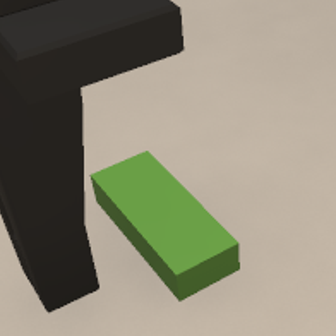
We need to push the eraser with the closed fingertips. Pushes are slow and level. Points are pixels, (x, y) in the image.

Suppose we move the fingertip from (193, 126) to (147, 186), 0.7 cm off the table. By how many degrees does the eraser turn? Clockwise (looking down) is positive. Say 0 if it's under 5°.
-25
